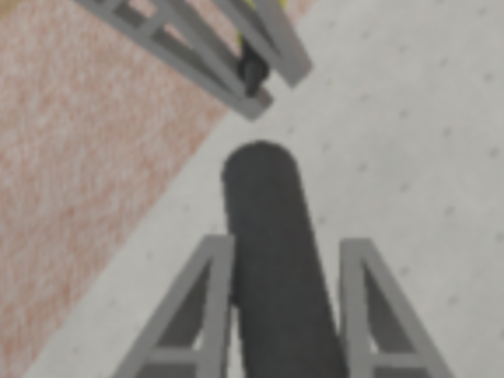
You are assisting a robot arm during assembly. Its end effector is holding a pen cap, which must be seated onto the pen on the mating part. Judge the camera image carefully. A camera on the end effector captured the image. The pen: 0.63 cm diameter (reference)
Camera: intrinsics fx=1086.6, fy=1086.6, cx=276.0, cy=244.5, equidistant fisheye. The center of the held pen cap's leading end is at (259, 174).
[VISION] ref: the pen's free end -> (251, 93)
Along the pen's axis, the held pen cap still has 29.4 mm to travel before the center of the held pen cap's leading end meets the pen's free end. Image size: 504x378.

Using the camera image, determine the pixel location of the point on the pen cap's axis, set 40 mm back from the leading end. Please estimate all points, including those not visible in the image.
(291, 356)
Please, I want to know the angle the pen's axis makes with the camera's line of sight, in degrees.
25 deg
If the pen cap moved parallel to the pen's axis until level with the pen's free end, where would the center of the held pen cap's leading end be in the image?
(269, 86)
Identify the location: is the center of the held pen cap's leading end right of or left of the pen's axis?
Right
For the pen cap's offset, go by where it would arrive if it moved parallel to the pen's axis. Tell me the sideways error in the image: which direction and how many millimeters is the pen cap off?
Right, 2.8 mm
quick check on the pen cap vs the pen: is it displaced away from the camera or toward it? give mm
toward the camera, 1.7 mm
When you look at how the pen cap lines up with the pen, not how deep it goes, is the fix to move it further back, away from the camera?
Yes
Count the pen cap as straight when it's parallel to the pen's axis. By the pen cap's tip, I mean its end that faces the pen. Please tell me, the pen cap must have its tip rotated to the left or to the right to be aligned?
To the right.
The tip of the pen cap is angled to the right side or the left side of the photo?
It is angled to the left side.
